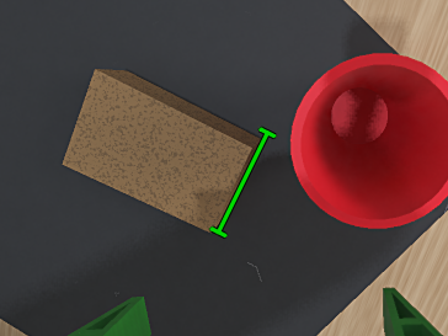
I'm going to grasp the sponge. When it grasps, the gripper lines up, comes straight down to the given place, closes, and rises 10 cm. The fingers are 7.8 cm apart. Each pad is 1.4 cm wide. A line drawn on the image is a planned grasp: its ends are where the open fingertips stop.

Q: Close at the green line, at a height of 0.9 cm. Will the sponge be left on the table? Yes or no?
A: No
